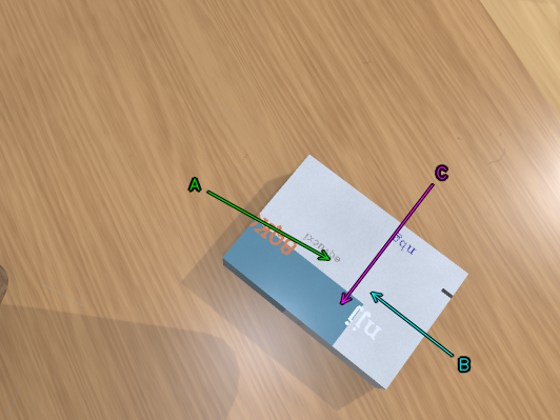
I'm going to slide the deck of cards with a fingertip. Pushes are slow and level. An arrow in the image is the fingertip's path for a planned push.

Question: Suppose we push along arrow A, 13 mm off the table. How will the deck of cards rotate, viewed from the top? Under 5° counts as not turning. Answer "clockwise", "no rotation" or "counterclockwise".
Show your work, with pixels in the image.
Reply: The push goes from (208, 191) to (328, 258).
In the image, it goes mostly right.
The center of mass is at (341, 269).
The push's line passes through the center of mass.
Pushing right, through the center of mass, slides it with almost no turn.
Answer: no rotation
